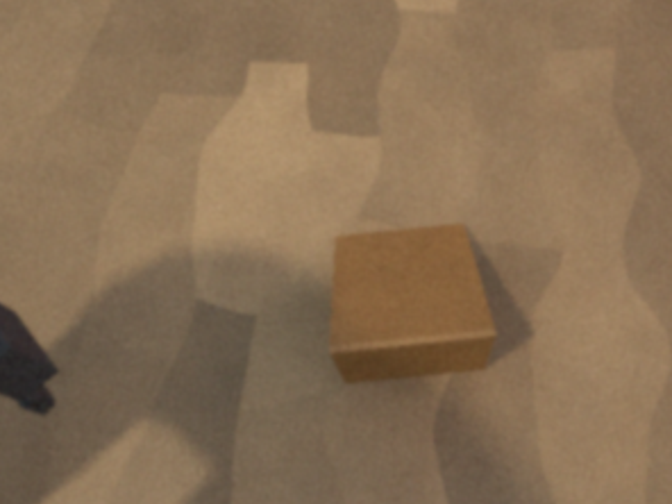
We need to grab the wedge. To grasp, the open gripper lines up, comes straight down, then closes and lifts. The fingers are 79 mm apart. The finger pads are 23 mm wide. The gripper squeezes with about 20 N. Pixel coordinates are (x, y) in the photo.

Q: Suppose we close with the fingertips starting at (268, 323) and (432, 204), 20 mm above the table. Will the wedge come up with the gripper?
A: No
